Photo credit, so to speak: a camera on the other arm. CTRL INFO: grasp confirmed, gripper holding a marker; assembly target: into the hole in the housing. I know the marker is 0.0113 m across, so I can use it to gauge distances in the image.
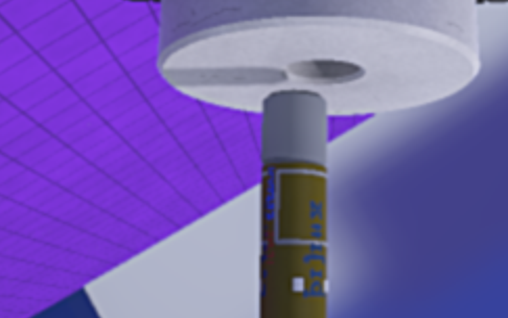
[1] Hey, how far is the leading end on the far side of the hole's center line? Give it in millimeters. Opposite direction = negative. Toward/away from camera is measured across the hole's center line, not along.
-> 2

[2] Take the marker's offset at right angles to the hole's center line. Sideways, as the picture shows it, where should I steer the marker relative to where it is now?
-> Further right

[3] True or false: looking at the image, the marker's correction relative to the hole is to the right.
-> True
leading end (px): x=294, y=96
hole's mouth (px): x=322, y=72
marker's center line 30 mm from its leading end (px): x=293, y=268
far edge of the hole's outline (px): x=321, y=83
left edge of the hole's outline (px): x=284, y=72
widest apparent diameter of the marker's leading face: 53 px
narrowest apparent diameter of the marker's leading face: 14 px
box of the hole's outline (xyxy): [284, 61, 360, 83]
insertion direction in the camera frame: [0.00, -0.96, 0.29]
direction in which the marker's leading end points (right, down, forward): [0.00, -0.96, 0.28]
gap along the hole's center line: 4 mm
